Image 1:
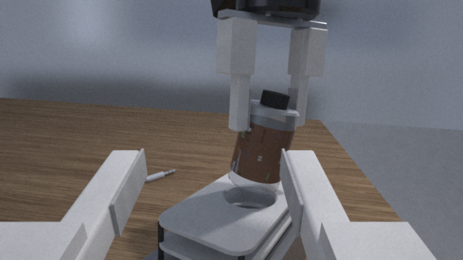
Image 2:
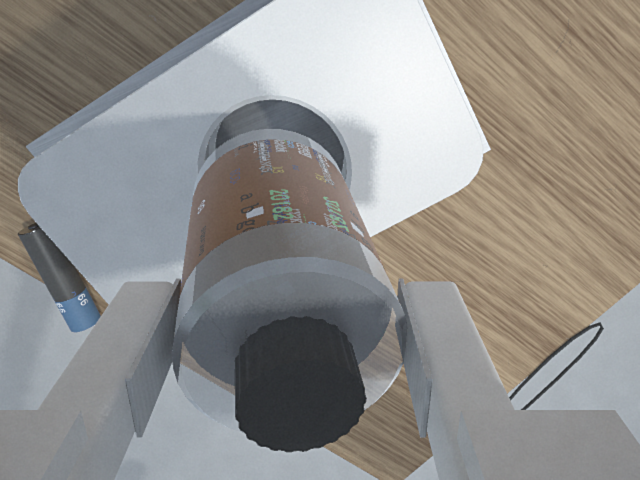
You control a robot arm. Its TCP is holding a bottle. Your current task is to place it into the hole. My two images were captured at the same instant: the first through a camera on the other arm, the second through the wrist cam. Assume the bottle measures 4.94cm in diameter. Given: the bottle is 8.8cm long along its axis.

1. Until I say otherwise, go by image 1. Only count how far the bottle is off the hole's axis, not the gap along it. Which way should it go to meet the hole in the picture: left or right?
Left
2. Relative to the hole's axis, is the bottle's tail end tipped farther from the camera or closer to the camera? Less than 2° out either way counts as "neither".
neither
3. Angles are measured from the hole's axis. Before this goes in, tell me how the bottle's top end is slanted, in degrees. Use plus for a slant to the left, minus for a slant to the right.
-10°
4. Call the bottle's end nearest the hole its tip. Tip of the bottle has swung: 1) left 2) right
1
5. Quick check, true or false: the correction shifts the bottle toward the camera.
False
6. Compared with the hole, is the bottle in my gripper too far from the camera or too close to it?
It's too close to the camera.
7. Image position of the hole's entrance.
(249, 195)
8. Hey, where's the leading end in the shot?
(252, 182)
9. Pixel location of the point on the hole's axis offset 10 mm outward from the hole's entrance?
(250, 185)
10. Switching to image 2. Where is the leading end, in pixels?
(270, 199)
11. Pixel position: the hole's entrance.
(274, 173)
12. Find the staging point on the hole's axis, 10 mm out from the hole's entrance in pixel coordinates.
(272, 183)
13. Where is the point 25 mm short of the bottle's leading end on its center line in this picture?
(276, 237)
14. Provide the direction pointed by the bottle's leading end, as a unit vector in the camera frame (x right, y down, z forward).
[-0.15, -0.51, 0.85]
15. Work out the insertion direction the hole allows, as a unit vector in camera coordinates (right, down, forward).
[0.00, -0.42, 0.91]
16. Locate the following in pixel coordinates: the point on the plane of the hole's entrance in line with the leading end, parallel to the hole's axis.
(274, 184)
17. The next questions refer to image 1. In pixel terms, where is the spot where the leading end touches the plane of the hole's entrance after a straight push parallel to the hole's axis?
(251, 197)
